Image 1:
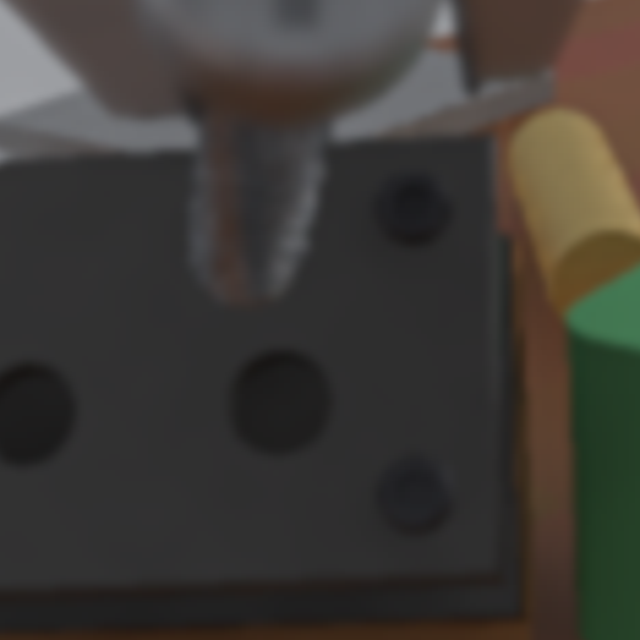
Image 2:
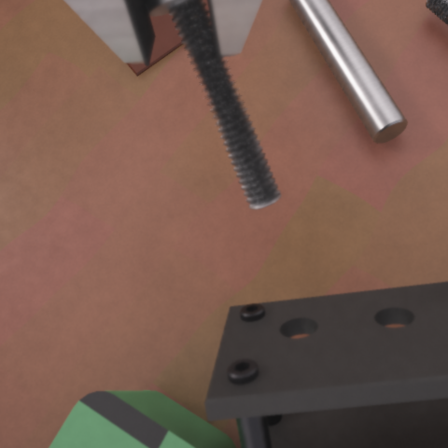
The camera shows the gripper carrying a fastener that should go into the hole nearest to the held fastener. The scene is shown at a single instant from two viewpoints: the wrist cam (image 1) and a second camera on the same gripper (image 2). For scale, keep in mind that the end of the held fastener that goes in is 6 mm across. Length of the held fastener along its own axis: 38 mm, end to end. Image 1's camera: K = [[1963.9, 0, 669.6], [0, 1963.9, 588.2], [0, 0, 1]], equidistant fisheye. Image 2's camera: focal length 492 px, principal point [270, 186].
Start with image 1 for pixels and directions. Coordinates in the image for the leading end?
[245, 254]
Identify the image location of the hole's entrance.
[279, 402]
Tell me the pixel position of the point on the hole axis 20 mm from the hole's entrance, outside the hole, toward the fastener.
[221, 329]
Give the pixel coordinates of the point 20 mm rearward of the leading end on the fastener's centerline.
[266, 118]
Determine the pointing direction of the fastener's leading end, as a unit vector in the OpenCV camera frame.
[-0.25, 0.14, 0.96]
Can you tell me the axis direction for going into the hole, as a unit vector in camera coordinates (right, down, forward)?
[-0.03, 0.11, 0.99]
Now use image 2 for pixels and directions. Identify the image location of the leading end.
[265, 202]
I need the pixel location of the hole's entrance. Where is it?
[298, 327]
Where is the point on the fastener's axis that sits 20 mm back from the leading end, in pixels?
[219, 88]
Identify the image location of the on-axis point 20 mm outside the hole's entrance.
[283, 224]
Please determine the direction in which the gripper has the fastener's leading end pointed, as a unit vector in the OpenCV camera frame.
[0.36, 0.91, 0.23]
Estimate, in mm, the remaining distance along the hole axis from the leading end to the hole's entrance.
25.2 mm
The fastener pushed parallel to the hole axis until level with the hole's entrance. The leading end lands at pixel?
[286, 336]
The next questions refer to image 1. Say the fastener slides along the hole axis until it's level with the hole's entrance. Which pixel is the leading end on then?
[312, 360]
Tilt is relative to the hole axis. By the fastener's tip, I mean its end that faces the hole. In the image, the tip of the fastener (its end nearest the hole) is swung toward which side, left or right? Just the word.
left
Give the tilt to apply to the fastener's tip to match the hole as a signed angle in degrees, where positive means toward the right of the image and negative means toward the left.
+13°
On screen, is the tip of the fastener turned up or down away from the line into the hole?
down
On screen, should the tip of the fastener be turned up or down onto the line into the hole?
up
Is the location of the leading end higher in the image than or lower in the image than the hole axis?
higher
